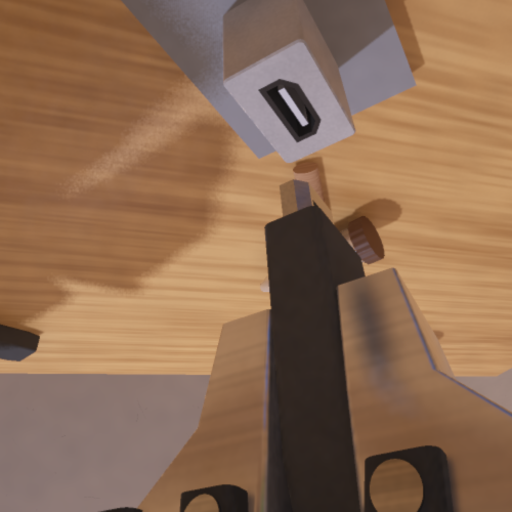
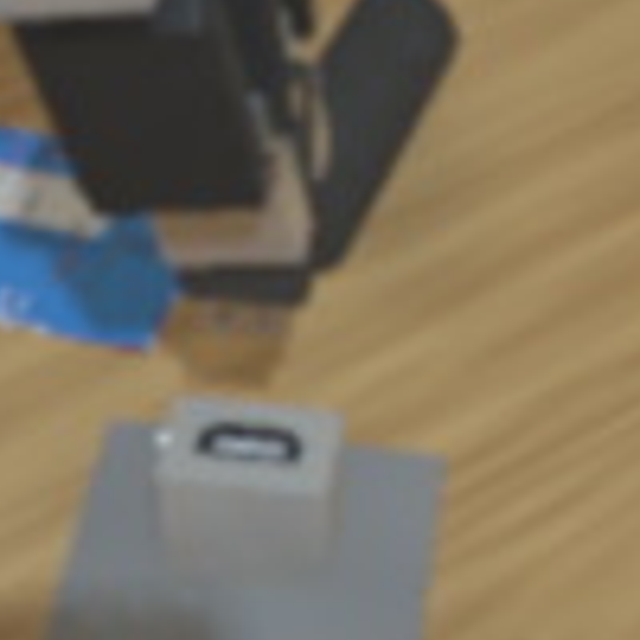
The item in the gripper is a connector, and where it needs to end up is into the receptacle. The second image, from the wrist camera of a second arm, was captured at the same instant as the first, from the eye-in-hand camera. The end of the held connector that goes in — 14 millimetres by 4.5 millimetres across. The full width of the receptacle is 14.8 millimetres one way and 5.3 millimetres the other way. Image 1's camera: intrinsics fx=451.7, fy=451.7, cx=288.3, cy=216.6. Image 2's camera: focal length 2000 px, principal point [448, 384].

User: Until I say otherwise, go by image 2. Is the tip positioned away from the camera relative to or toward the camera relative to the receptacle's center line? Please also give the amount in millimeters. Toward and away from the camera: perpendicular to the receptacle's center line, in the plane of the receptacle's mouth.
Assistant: 0.0 mm

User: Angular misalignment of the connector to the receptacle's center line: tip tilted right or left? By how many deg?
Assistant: 0°

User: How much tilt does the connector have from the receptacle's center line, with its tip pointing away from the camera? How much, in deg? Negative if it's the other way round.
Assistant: 0

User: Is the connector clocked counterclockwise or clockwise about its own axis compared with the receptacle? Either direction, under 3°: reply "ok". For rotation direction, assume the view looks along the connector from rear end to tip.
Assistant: ok

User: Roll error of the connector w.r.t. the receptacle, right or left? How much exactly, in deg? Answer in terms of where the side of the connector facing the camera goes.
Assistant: 0°

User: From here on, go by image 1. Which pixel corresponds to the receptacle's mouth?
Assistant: [294, 110]

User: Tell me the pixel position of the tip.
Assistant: [309, 201]

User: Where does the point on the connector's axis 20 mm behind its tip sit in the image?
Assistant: [325, 301]

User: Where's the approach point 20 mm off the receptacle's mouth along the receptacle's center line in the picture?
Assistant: [305, 178]

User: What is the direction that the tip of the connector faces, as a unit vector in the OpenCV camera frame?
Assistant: [-0.10, -0.79, 0.61]

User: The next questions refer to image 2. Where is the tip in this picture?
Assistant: [247, 327]

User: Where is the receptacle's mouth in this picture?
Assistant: [250, 442]

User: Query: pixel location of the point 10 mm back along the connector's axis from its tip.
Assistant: [246, 279]

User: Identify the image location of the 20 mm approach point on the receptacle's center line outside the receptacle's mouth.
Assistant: [248, 353]

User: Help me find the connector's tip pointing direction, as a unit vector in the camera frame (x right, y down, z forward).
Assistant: [-0.05, 0.70, 0.71]

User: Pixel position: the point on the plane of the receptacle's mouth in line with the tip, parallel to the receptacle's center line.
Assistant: [250, 442]

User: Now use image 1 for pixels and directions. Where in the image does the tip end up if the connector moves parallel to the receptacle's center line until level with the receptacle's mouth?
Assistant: [294, 110]
